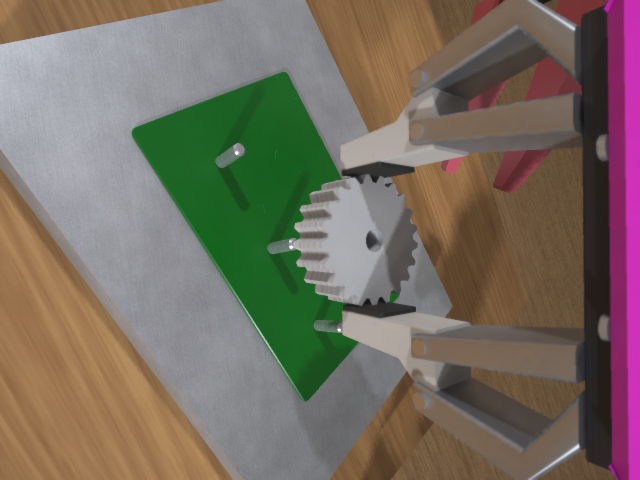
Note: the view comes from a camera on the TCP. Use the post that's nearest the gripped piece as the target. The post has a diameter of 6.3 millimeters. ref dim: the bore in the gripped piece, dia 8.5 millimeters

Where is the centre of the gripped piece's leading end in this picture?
(344, 240)
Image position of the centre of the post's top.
(294, 243)
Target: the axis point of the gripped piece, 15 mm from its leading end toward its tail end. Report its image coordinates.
(370, 240)
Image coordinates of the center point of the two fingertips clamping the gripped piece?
(359, 240)
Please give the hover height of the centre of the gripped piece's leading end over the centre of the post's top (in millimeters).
46 mm
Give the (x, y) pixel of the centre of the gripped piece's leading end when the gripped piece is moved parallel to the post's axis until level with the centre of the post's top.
(282, 251)
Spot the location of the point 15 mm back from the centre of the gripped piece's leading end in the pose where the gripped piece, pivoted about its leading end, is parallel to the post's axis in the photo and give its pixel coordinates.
(370, 235)
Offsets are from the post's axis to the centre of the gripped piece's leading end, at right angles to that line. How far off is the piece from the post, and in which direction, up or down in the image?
3 mm down
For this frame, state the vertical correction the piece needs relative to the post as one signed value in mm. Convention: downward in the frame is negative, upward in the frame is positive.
+3 mm
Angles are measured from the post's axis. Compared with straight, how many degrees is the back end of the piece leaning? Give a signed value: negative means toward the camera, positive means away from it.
-2.7°
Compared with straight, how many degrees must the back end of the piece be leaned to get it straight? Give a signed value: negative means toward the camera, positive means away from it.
+2.7°
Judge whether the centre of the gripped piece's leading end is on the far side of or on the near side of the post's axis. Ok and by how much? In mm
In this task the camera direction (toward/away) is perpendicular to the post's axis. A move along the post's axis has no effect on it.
Near side, 8 mm
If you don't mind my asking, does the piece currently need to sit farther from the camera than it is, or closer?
farther
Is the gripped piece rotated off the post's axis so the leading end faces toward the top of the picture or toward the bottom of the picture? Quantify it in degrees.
Up, 6.3°
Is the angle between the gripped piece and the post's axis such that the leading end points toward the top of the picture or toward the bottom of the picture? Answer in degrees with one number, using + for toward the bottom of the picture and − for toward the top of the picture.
-6.3
